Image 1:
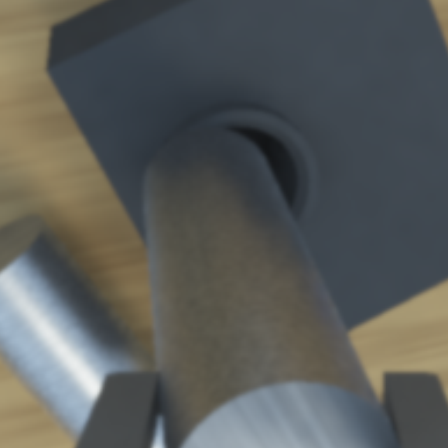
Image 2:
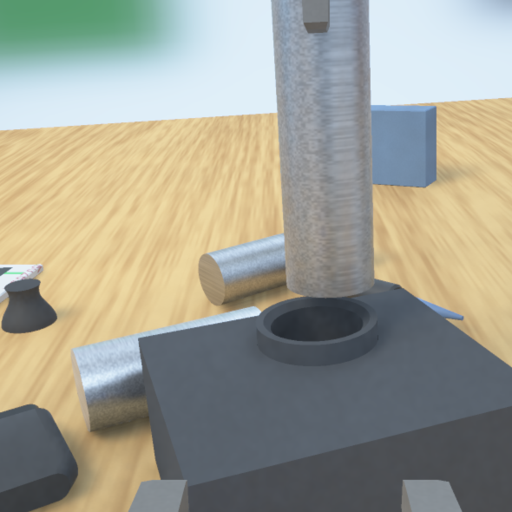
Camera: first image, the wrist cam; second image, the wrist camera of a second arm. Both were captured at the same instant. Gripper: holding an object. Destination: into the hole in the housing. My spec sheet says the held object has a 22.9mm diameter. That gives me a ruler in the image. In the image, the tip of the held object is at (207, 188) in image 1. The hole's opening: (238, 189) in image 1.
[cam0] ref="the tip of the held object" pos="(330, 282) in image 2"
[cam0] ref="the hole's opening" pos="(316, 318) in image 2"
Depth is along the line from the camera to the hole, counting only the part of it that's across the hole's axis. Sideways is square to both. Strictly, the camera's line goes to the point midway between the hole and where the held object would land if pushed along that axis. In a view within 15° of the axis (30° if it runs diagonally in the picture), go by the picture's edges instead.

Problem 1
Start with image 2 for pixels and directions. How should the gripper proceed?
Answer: Tilt the object's back end 2° nearer to the camera, pivoting on its tip. Shift the object 4.1 mm to the left and 6.5 mm nearer to the camera. Then push it straight in.
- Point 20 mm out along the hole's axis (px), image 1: (259, 234)
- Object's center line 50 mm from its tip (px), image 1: (248, 339)
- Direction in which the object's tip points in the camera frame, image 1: [-0.17, -0.29, 0.94]
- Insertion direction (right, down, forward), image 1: [-0.21, -0.29, 0.93]
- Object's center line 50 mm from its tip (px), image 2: (323, 87)
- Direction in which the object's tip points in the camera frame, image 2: [0.05, 0.96, 0.29]
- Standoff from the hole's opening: 7.0 mm
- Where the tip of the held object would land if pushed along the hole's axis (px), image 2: (331, 307)
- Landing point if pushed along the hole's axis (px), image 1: (202, 174)
